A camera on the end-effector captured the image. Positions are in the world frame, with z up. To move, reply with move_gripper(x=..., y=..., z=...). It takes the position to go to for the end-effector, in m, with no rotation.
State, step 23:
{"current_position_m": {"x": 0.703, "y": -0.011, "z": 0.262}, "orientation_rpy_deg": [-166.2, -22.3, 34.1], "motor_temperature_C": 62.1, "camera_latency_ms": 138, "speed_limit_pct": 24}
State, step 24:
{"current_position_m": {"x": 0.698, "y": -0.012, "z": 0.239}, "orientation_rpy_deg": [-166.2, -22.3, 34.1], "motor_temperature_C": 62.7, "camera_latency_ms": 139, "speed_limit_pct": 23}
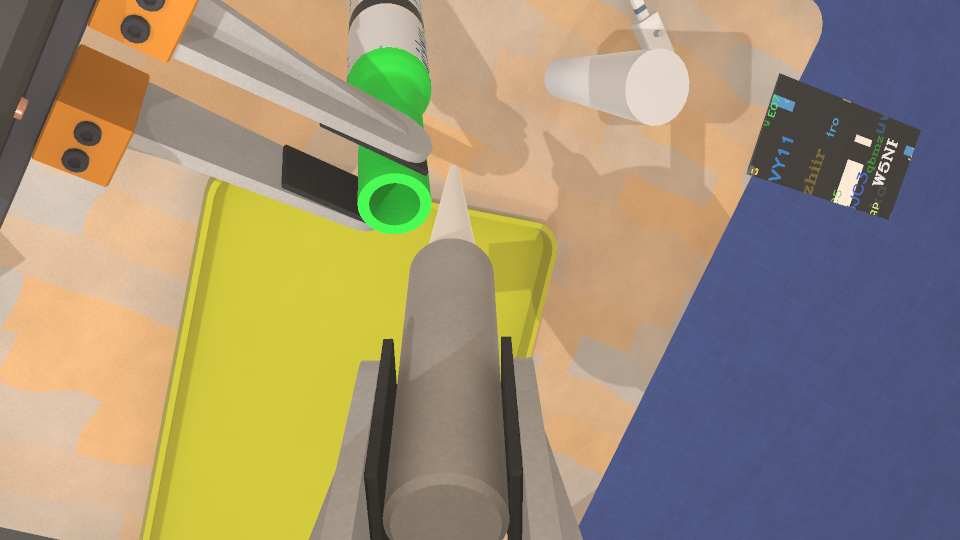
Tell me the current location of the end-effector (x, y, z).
{"x": 0.698, "y": -0.012, "z": 0.239}
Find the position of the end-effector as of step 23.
{"x": 0.703, "y": -0.011, "z": 0.262}
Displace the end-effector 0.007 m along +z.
move_gripper(x=0.698, y=-0.012, z=0.246)
